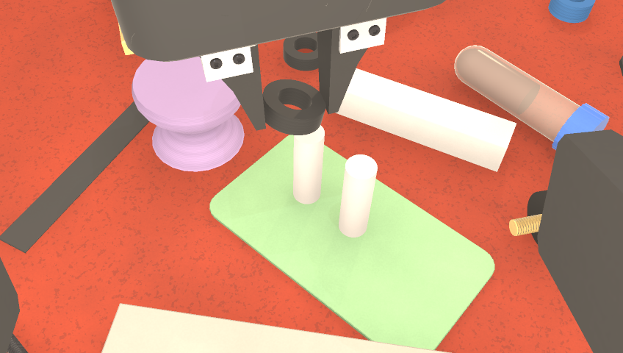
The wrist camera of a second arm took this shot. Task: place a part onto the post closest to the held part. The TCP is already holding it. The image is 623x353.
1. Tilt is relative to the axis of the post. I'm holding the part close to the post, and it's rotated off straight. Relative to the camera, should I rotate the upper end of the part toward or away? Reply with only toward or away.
toward
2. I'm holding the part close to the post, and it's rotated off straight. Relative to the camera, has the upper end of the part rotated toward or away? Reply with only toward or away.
away
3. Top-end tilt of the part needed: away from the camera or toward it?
The top end needs tilting 8° toward the camera.
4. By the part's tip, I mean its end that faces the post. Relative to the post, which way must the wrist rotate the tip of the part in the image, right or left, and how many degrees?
Right, 11 degrees
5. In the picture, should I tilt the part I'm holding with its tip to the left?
No
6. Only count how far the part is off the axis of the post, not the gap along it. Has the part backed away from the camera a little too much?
No
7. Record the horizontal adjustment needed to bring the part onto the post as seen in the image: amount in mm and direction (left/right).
8.3 mm right
